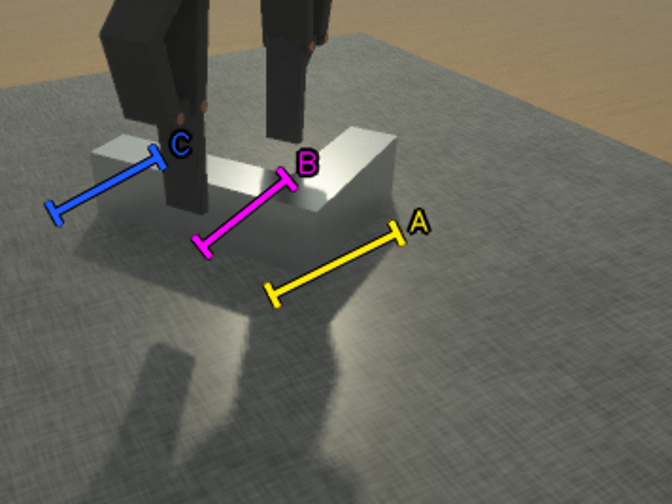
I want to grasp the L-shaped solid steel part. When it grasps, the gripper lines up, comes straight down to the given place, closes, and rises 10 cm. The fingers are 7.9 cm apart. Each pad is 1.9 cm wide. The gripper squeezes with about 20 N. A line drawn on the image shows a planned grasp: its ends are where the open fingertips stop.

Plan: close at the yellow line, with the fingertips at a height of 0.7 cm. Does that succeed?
No
